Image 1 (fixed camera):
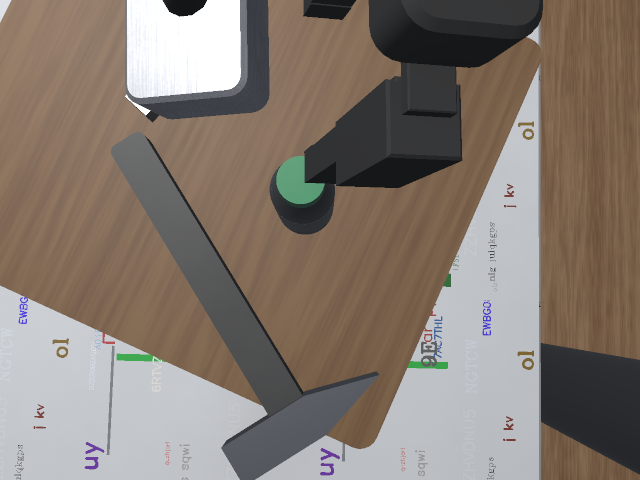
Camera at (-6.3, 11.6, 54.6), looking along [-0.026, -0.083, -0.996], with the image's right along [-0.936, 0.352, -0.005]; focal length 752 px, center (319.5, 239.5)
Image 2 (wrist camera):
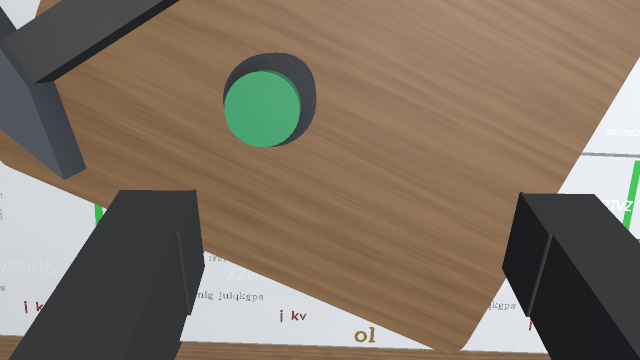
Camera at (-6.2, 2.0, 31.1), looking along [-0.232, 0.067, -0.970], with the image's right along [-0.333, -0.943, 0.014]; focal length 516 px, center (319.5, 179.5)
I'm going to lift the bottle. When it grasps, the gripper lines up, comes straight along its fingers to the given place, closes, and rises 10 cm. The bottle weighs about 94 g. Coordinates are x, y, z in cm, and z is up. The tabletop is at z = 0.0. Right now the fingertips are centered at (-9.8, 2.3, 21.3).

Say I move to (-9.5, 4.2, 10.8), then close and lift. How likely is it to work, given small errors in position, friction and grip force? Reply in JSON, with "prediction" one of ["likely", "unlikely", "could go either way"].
{"prediction": "unlikely"}

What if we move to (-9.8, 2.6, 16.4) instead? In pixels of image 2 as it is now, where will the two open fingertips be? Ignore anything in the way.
(228, 175) and (439, 177)
